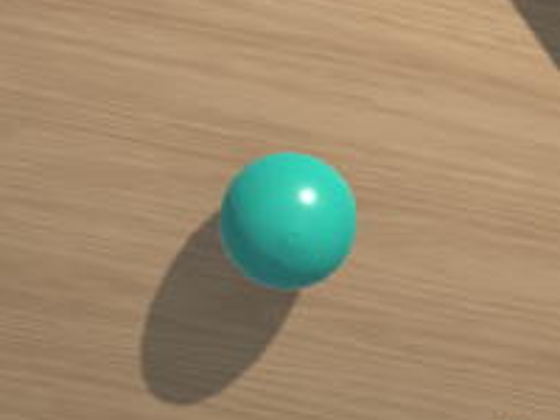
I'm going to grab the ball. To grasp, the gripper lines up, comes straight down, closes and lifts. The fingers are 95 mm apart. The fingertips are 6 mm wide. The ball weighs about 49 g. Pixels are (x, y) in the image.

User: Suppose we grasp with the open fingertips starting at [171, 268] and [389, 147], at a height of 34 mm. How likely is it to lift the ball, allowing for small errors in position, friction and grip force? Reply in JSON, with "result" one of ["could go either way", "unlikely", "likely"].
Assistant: {"result": "likely"}
